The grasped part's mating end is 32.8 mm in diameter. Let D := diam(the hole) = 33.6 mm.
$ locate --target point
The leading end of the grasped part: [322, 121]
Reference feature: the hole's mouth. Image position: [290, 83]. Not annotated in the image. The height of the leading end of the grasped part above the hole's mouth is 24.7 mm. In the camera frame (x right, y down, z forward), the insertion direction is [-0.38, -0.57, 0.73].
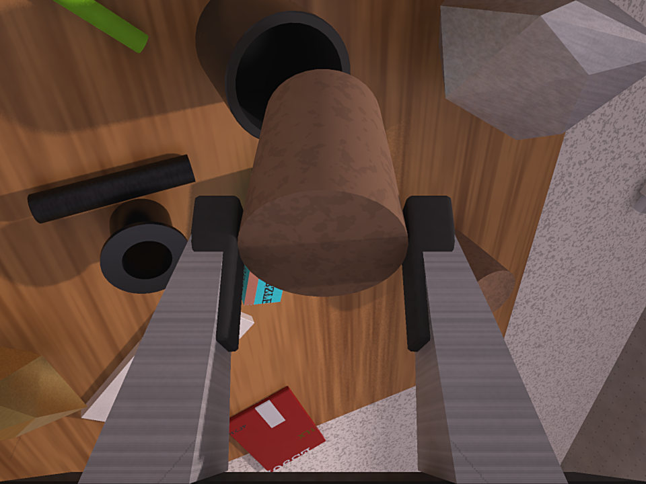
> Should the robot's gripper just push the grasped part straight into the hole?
Not yet. Swing the grasped part's rear end 22° right and 13° up in the image, pivoting on its leading end. Move the grasped part 2.2 mm up in the image. Then push it straight in.
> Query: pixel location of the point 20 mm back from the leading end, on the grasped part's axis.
[322, 173]
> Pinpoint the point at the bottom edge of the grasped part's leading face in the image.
[322, 164]
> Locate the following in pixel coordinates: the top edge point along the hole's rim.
[288, 22]
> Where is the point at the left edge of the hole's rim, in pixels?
[235, 90]
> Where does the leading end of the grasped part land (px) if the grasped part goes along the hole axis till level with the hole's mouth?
[291, 90]
